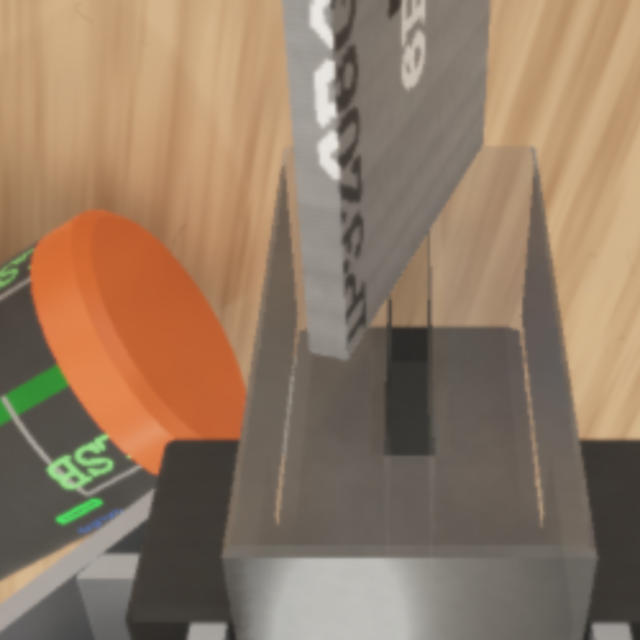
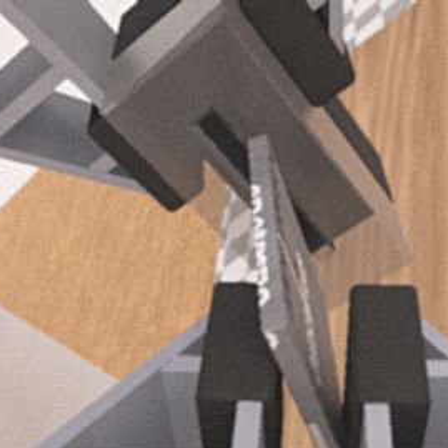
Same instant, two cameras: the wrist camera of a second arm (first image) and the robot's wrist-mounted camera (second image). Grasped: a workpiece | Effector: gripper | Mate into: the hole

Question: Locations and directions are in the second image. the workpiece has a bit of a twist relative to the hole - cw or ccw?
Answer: cw

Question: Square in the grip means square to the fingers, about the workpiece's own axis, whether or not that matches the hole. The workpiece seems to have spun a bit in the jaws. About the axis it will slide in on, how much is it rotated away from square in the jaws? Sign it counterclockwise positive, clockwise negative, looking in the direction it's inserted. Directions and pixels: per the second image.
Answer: 17°

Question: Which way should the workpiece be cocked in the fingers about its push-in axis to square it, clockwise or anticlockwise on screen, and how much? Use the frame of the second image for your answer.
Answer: clockwise, 17°

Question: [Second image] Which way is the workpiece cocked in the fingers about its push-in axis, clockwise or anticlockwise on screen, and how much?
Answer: anticlockwise, 17°

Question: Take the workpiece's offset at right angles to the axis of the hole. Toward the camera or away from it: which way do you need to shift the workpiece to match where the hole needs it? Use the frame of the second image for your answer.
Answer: Toward

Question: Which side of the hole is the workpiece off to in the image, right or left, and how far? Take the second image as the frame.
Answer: Right, 1.7 mm

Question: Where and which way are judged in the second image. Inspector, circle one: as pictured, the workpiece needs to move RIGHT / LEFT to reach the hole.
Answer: Left
